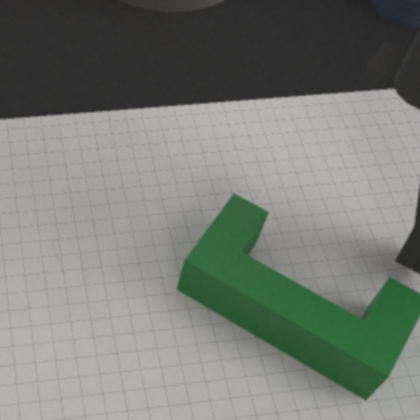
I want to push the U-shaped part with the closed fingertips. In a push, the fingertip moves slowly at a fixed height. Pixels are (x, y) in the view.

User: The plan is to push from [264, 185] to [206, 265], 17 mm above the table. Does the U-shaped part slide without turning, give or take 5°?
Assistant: No.
